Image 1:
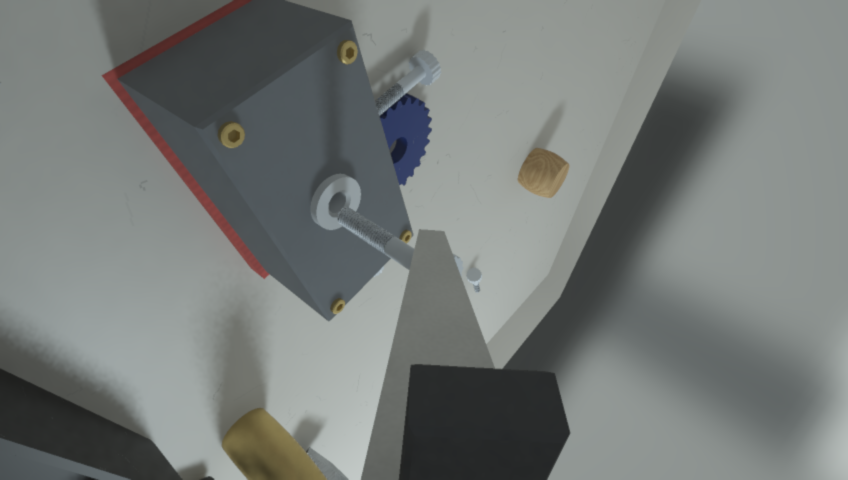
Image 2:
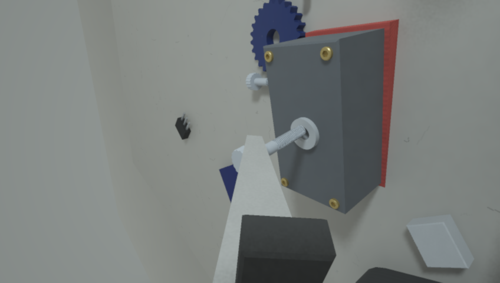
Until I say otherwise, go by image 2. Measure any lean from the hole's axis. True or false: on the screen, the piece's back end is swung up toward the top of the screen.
False
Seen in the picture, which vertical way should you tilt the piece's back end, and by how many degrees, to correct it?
Up, 3°
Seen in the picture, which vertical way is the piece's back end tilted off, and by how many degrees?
Down, 3°
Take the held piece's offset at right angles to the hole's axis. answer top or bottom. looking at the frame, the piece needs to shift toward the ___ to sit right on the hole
bottom
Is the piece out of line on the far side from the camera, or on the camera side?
On the camera side, 2.6 mm.
